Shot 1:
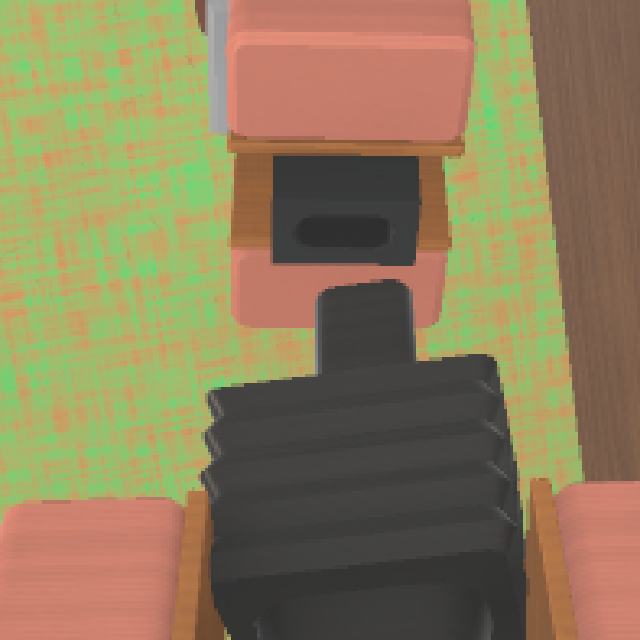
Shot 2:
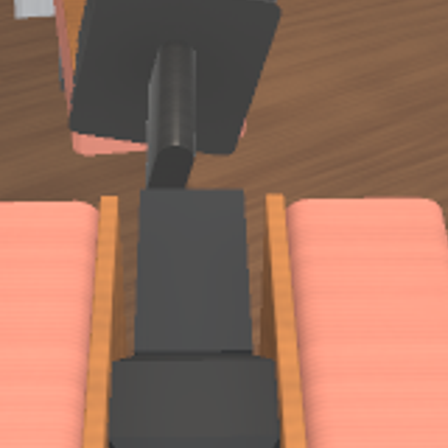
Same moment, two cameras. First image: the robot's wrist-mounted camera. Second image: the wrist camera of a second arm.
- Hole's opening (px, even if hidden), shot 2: (192, 243)
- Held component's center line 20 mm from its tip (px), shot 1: (370, 493)
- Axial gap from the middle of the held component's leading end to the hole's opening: 9.4 mm
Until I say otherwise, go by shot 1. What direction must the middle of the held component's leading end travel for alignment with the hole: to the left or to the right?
Left
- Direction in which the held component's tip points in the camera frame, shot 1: [-0.03, -0.66, 0.75]
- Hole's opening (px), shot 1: (345, 233)
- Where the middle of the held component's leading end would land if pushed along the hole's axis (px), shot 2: (169, 253)
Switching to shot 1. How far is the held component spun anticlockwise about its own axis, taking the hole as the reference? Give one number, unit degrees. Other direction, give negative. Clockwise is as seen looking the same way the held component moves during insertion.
+13.1
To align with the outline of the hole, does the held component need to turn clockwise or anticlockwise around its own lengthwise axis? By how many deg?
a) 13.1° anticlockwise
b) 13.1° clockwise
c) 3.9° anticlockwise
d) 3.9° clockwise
b
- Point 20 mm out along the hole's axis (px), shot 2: (191, 89)
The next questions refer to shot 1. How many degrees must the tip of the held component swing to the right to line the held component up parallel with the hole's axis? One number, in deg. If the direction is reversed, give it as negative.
0.0
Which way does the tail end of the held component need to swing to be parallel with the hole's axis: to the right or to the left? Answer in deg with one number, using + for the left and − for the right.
0.0
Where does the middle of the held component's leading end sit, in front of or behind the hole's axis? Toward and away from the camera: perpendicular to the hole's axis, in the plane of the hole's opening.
In front
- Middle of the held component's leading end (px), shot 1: (363, 296)
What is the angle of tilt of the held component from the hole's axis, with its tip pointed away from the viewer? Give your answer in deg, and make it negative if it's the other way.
0.0
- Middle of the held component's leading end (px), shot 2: (170, 175)
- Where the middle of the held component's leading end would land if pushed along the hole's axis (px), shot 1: (361, 218)
